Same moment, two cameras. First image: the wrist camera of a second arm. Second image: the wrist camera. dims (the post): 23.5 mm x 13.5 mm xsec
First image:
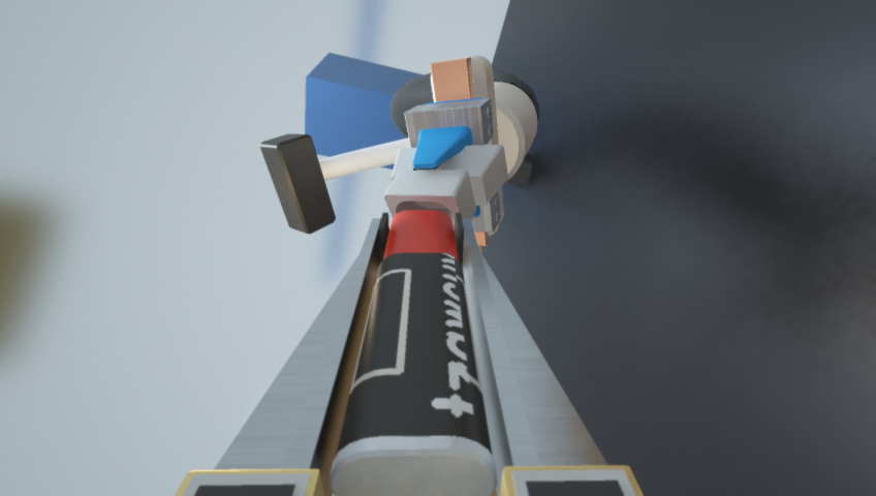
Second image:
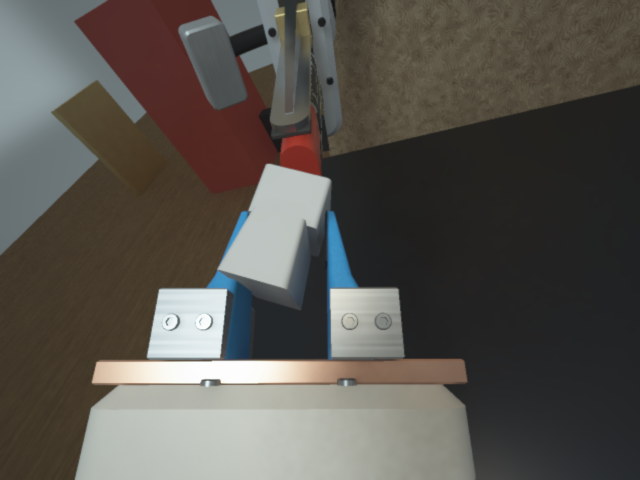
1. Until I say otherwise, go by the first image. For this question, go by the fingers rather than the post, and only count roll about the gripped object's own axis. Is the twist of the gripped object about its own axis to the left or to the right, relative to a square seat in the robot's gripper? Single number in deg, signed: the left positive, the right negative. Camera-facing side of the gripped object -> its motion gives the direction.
0

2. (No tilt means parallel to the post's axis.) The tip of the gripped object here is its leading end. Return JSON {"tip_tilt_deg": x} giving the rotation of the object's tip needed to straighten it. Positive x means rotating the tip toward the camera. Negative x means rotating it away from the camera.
{"tip_tilt_deg": 23}

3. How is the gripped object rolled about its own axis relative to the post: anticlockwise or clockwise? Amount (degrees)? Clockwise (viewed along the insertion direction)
12° clockwise

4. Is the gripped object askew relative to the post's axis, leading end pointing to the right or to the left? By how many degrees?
19° left

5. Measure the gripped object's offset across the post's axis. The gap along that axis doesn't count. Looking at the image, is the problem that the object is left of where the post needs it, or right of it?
It's right of it.

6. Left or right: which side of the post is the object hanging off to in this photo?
right
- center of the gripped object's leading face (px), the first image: (424, 216)
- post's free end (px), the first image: (422, 227)
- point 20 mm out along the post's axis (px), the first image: (422, 208)
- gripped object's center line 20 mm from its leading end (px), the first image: (440, 185)
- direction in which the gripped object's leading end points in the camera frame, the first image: [-0.33, 0.71, -0.63]
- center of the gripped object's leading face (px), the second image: (301, 193)
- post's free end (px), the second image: (301, 173)
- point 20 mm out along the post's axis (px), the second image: (300, 209)
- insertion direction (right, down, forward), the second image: [-0.02, -0.74, 0.67]
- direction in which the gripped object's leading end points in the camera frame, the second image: [0.27, -0.91, 0.30]
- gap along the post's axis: 11 mm
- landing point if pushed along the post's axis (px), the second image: (302, 175)
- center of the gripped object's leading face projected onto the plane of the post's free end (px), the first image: (424, 227)
